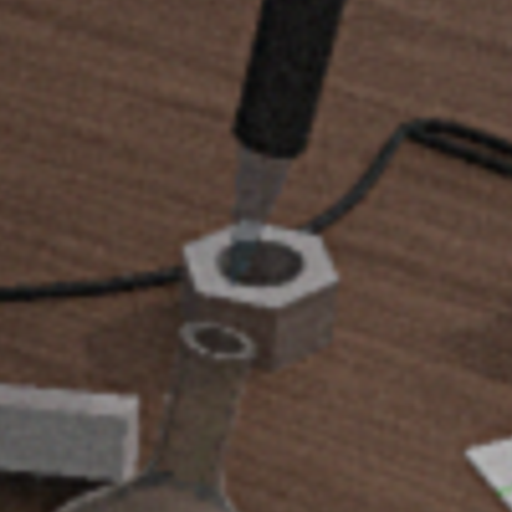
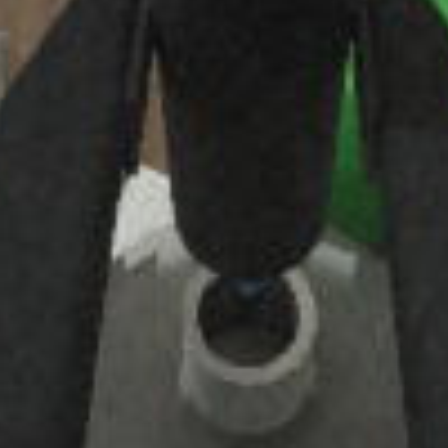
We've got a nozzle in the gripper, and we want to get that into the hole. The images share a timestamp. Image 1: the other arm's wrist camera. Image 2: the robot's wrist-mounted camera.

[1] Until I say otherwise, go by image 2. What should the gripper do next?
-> It's lined up and straight, so slide it straight in.
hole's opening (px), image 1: (218, 341)
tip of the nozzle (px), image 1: (232, 285)
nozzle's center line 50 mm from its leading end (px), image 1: (303, 1)
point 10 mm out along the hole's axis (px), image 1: (230, 291)
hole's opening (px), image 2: (248, 315)
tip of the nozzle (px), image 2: (249, 285)
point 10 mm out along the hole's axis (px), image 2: (249, 290)
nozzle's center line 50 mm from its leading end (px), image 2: (251, 113)
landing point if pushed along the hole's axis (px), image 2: (248, 314)
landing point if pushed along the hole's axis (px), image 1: (218, 341)

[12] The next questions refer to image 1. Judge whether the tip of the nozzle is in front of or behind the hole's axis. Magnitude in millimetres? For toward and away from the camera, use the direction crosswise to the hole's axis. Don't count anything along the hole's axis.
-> 0.0 mm
